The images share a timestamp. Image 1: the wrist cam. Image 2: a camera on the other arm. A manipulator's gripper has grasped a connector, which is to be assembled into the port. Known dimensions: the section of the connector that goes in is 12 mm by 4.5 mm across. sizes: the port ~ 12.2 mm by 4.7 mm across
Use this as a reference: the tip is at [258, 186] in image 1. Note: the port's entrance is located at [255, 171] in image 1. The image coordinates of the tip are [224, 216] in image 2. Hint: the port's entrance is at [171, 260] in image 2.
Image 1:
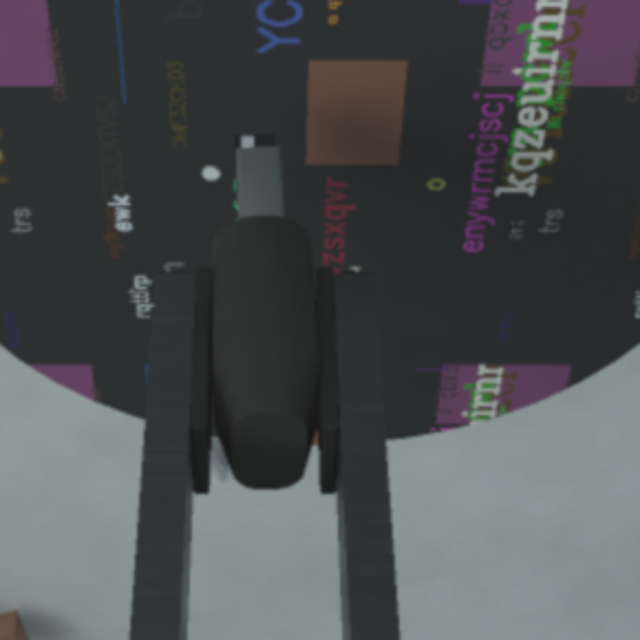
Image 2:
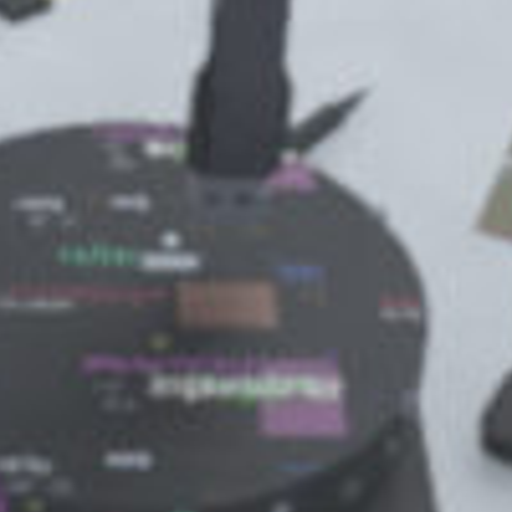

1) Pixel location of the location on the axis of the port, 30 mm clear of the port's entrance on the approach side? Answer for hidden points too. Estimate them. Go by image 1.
[253, 387]
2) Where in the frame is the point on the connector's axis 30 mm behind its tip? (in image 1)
[267, 417]
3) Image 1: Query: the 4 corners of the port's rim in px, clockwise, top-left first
[234, 134], [275, 134], [275, 207], [235, 207]
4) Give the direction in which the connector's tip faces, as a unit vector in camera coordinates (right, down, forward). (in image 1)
[-0.03, -0.62, 0.79]
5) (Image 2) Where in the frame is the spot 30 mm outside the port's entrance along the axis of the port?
[181, 119]
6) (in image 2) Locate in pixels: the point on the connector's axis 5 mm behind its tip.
[227, 193]
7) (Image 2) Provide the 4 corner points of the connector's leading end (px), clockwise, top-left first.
[188, 205], [258, 210], [259, 227], [189, 222]
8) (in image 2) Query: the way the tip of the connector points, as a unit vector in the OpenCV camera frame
[-0.13, 0.80, 0.58]
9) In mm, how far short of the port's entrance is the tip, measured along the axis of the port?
10.4 mm
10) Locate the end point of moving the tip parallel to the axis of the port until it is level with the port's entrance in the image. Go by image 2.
[220, 263]
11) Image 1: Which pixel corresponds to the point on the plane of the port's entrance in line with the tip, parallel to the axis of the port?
[259, 119]
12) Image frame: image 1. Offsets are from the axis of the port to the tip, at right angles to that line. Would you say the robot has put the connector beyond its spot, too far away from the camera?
No
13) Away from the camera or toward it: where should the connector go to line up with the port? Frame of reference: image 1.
Away from it
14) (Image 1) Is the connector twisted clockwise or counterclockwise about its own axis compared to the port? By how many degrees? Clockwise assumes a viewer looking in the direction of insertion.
0°
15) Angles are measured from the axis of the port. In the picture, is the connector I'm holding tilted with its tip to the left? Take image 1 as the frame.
Yes
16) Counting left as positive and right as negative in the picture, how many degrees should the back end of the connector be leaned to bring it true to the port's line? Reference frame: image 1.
2°
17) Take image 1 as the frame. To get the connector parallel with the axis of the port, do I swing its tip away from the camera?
No
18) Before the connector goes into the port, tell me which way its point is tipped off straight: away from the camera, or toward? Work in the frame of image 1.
Away
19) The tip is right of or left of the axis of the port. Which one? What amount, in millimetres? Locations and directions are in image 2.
Right, 8.5 mm
